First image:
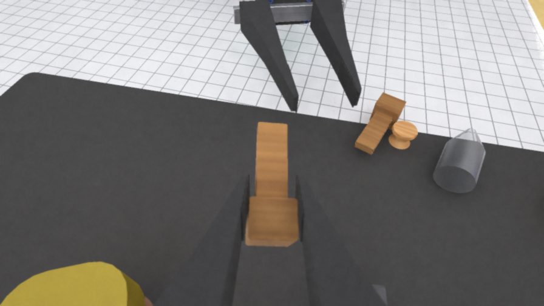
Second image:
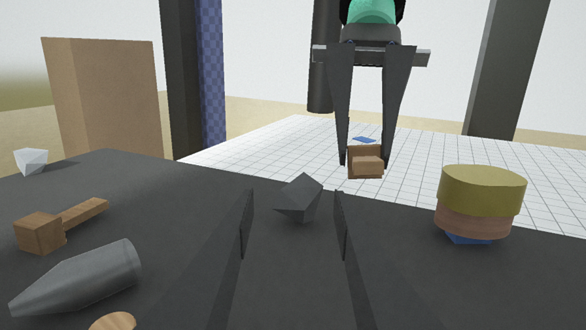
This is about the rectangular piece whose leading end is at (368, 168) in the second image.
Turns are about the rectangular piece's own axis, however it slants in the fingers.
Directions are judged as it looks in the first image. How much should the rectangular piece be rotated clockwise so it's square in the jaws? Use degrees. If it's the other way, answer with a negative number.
-7.3

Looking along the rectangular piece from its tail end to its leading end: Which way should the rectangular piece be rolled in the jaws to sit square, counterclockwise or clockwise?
Counterclockwise

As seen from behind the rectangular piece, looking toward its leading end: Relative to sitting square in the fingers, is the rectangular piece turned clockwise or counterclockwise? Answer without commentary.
Clockwise
